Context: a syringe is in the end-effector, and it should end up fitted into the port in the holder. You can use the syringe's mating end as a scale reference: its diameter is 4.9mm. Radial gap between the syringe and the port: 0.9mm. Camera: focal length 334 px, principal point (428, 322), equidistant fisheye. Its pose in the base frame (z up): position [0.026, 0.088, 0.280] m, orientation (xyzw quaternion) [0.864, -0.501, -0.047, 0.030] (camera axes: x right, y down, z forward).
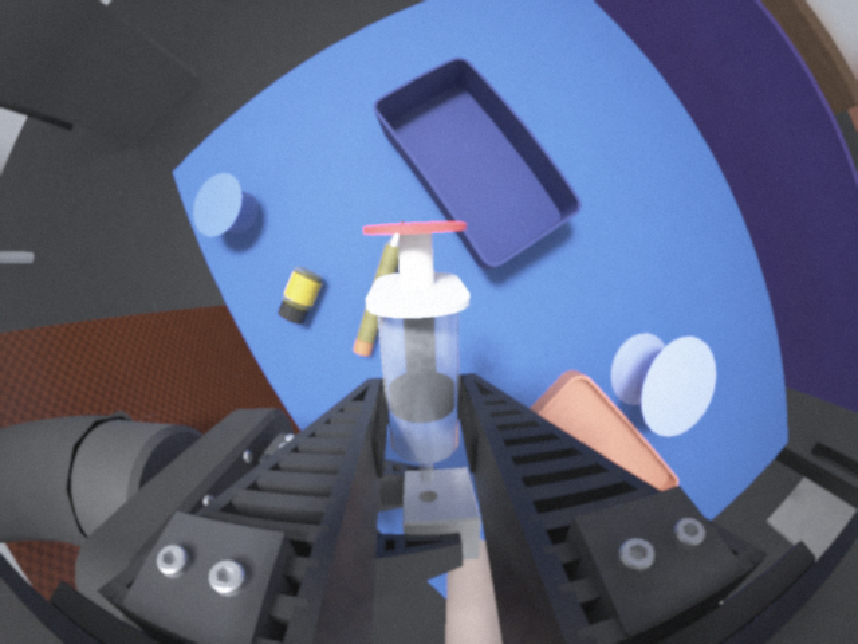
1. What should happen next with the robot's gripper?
Swing the syringe's back end 10.2 degrees to the far side, pivoting on its tip. Move the syringe 2 mm to the far side. Then guide it straight in.
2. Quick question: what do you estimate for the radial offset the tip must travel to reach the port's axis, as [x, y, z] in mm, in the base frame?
[0.1, 0.0, -1.6]
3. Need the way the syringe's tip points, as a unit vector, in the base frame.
[-0.84, -0.50, -0.22]
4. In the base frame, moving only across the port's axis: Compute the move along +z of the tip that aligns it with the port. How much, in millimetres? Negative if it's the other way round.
-2
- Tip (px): (426, 479)
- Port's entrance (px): (428, 496)
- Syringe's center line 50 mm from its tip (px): (419, 336)
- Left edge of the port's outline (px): (418, 496)
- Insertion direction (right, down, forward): [0.04, 0.99, 0.14]
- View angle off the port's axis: 51.9 degrees
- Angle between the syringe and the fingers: 90.0 degrees
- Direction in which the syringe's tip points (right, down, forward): [0.03, 0.95, 0.32]
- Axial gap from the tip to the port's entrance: 9 mm
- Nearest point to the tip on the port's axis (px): (427, 476)
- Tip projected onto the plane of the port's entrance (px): (427, 499)
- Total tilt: 10.2 degrees
